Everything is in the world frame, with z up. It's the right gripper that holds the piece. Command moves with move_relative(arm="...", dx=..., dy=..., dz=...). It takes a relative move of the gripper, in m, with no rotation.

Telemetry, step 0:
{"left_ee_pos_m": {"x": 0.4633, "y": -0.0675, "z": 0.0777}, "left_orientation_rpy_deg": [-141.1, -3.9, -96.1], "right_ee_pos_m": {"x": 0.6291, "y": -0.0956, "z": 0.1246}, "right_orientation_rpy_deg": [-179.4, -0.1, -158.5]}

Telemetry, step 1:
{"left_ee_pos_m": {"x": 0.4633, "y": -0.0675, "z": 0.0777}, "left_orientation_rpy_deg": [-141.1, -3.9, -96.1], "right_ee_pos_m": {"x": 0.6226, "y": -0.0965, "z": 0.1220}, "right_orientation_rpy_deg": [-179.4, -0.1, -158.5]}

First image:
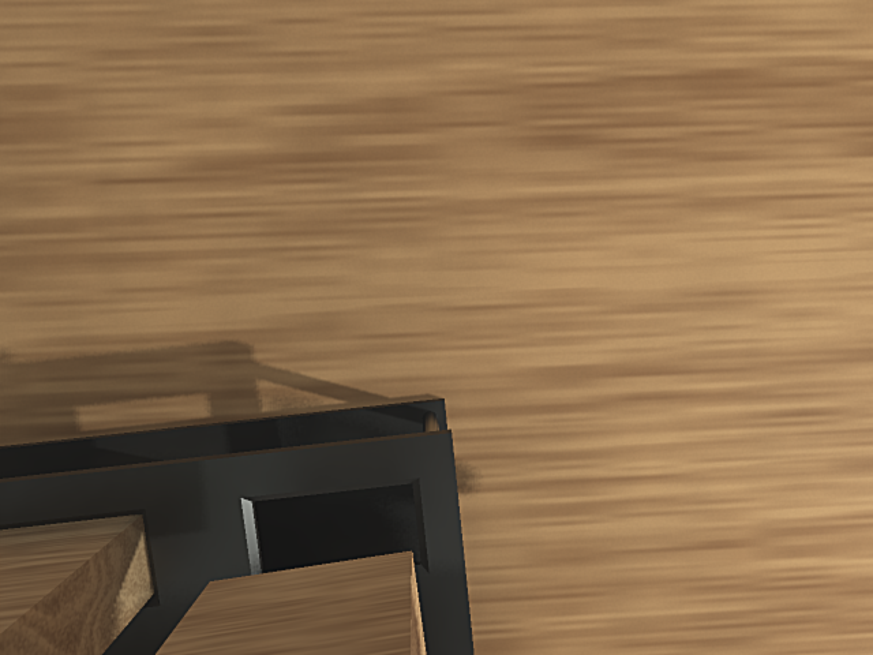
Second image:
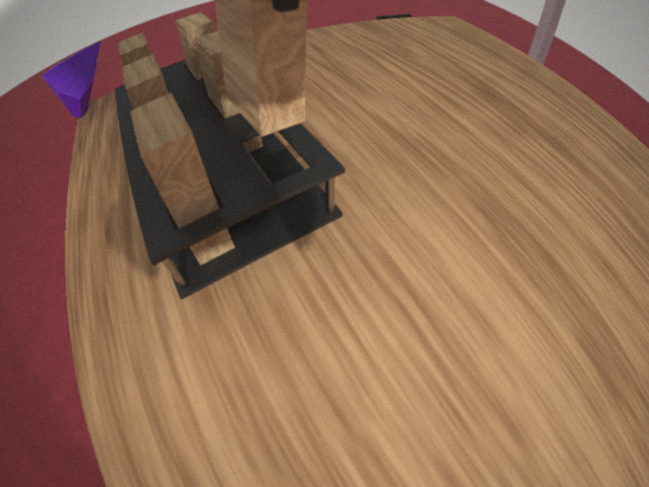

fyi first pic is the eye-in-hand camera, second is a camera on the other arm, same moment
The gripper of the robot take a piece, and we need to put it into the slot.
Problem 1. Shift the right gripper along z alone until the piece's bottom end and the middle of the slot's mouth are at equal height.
move_relative(arm="right", dx=0.0000, dy=0.0000, dz=-0.0286)
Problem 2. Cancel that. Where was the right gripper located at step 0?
{"x": 0.6291, "y": -0.0956, "z": 0.1246}
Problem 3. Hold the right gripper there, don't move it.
move_relative(arm="right", dx=0.0000, dy=0.0000, dz=0.0000)
